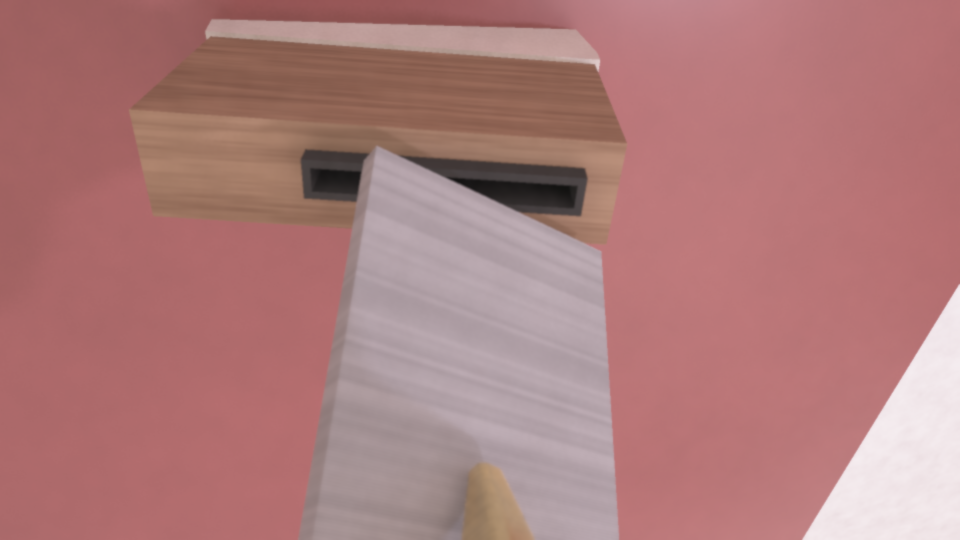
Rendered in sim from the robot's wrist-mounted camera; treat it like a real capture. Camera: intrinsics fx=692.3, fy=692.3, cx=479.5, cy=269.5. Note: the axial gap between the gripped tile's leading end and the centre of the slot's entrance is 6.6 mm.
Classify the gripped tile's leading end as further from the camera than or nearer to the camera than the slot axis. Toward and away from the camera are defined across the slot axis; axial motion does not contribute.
Further
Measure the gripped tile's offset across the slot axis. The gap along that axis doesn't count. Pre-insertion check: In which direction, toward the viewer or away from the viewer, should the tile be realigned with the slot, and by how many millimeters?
Toward the viewer, 0.9 mm
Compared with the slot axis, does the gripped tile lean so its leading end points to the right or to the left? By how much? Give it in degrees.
1.2 degrees right
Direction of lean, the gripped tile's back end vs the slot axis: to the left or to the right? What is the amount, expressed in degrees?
1.2 degrees left
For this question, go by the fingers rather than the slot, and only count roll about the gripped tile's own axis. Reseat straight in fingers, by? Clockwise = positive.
+2.1°
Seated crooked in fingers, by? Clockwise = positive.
-2.1°
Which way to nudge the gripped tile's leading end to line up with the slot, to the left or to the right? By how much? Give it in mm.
10.5 mm left
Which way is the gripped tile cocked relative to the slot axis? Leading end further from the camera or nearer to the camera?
Nearer
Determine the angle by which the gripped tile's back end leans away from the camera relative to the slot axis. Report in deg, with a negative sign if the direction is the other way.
23.0
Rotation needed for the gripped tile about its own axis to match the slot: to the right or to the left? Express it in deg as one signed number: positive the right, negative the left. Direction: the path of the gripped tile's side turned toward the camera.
-31.2
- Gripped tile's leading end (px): [491, 208]
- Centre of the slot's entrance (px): [444, 188]
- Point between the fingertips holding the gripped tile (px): [455, 496]
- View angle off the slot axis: 28.2 degrees
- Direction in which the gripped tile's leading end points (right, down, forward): [0.04, -0.84, 0.54]
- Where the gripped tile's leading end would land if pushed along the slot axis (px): [491, 194]
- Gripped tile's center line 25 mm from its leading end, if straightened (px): [493, 276]
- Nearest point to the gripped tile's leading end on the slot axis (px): [442, 203]
